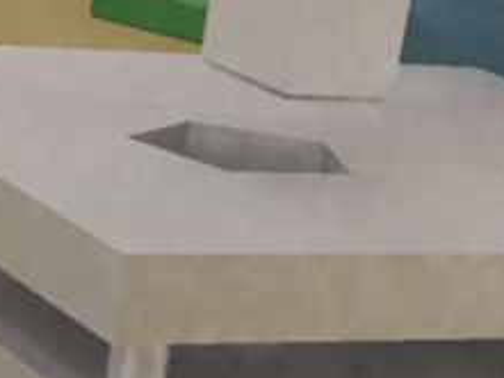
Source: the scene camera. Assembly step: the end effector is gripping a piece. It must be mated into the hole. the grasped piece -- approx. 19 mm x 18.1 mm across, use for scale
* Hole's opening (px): (244, 148)
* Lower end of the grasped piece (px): (298, 78)
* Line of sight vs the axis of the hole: 78.5°
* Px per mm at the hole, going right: 10.3
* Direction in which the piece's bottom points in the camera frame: [-0.19, 0.90, 0.40]
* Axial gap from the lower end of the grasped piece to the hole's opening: 7 mm
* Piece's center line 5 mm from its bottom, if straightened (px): (305, 28)
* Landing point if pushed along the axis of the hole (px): (289, 145)

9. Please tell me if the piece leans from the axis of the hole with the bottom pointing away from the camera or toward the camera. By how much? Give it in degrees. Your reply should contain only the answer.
Away, 4.6°

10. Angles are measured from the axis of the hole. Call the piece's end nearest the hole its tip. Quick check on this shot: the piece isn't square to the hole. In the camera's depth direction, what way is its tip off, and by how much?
Away from the camera, 4.6°

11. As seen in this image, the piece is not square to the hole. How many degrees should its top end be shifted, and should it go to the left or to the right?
2.5 degrees, to the left

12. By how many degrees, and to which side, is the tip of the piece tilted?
2.5° to the left

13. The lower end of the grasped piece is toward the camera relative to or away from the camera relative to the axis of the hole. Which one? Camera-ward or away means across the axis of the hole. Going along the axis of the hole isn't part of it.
Away

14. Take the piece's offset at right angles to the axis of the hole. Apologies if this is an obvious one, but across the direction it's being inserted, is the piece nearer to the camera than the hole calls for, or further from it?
further

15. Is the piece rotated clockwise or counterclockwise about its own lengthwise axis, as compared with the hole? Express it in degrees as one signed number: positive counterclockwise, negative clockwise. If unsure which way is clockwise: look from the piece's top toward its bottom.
-0.2
